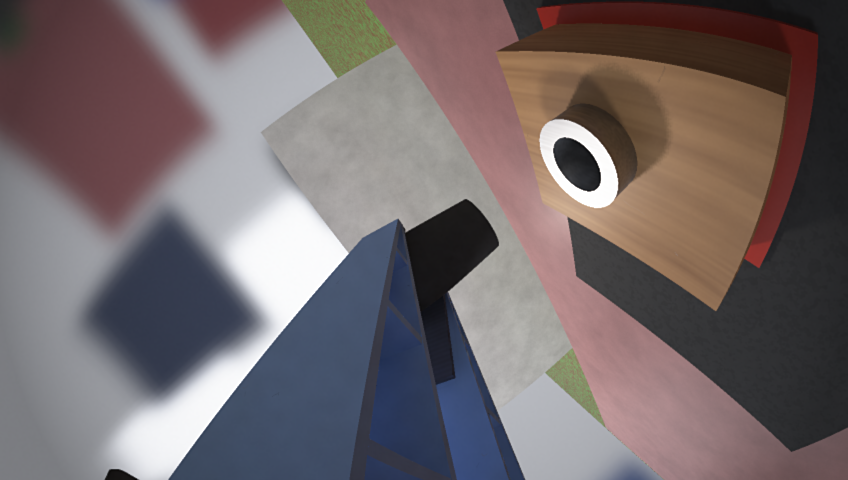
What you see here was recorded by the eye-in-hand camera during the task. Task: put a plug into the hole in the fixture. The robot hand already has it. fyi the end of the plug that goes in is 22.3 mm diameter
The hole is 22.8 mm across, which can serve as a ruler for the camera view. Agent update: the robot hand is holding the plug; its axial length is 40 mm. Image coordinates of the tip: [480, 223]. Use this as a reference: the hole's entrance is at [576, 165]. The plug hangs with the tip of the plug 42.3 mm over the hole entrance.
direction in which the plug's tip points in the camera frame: [0.82, -0.58, 0.05]
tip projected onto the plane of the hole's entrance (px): [568, 154]
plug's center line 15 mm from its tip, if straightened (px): [443, 252]

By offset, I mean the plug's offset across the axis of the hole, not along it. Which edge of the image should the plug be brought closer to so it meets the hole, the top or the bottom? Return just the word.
bottom

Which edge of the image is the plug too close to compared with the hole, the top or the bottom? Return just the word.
top

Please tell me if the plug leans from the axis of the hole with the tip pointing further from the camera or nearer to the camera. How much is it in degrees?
3° nearer

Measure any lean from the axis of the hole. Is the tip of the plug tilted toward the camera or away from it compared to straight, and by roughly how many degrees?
Toward the camera, 3°

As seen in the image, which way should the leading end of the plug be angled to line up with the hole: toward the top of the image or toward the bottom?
top

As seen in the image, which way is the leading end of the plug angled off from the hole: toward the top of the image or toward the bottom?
bottom
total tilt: 3°
